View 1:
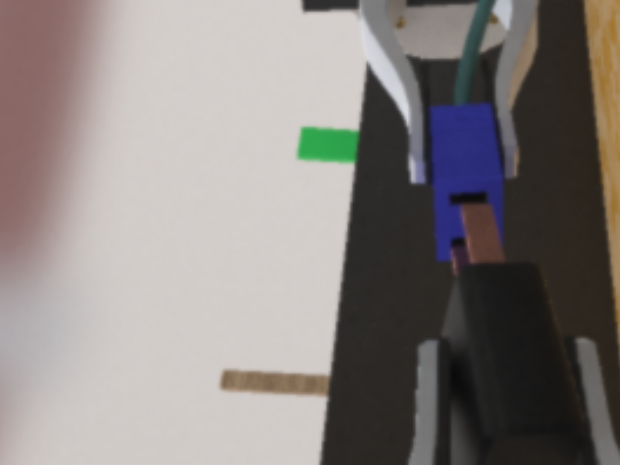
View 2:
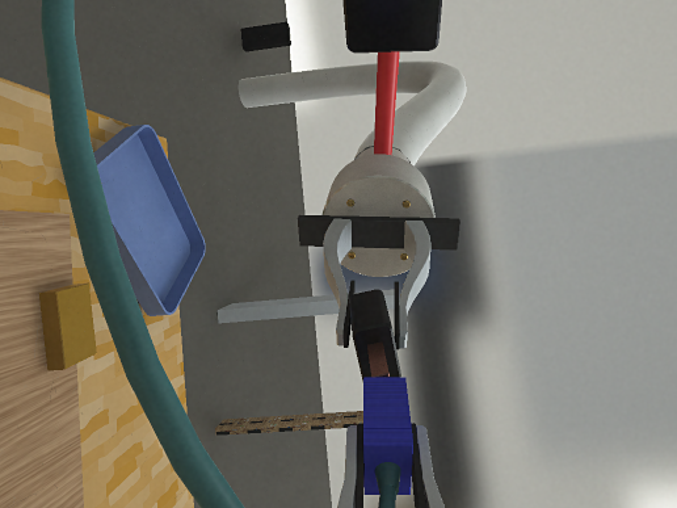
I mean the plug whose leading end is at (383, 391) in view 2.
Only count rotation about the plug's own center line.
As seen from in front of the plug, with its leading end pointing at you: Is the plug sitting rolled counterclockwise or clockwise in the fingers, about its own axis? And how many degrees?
Counterclockwise, 11°
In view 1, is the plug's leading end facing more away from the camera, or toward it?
Away
